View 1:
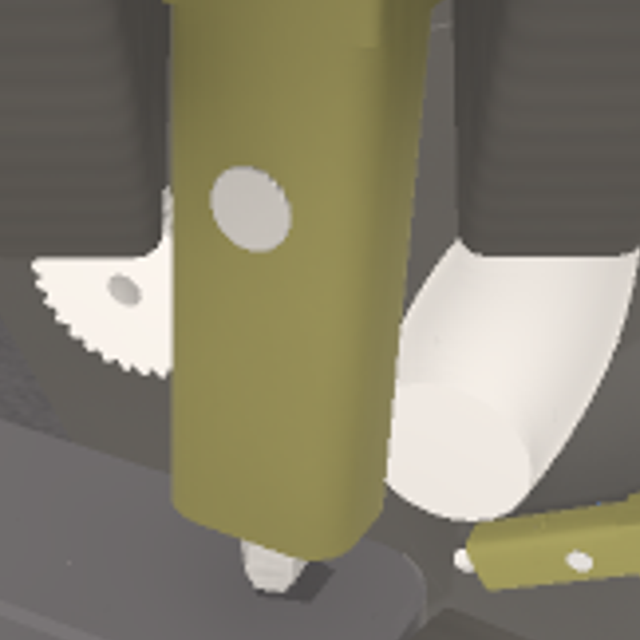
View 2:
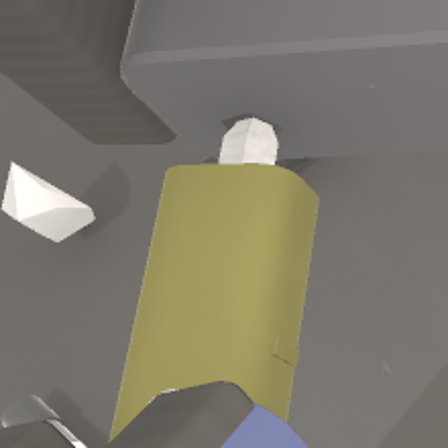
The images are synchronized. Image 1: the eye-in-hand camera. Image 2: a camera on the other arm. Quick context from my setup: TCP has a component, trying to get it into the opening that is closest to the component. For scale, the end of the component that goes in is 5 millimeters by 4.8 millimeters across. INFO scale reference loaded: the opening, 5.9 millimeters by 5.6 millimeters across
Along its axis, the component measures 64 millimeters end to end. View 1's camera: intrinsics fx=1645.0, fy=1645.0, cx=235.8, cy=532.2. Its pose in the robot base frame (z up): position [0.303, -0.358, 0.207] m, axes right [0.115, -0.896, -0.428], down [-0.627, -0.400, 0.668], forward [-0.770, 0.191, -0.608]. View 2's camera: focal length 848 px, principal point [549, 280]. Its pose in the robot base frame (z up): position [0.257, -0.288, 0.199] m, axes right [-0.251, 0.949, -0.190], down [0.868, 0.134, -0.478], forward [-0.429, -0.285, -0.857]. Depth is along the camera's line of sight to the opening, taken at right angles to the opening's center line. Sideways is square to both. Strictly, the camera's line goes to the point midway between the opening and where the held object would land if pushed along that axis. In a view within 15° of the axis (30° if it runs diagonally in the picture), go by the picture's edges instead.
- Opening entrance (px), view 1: [290, 575]
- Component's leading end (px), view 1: [273, 578]
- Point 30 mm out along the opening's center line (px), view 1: [287, 167]
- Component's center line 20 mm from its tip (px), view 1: [286, 319]
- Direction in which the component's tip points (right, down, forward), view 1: [-0.02, 0.79, 0.61]
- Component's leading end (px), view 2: [255, 125]
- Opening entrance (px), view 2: [253, 129]
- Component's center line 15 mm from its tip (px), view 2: [229, 271]
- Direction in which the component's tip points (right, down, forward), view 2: [0.04, -0.95, 0.32]
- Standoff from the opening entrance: 0.2 mm
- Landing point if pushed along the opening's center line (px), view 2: [255, 123]
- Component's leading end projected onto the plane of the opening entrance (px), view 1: [273, 580]
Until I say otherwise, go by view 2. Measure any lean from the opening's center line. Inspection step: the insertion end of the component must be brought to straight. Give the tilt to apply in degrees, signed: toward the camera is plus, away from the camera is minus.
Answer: -3.0°
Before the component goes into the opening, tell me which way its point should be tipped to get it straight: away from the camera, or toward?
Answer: Away
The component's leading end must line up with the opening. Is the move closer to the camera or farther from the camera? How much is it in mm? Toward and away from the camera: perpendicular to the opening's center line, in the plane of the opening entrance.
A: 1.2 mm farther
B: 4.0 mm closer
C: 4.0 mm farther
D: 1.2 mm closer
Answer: A
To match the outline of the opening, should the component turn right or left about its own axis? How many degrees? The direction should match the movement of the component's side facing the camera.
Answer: 0.2° right
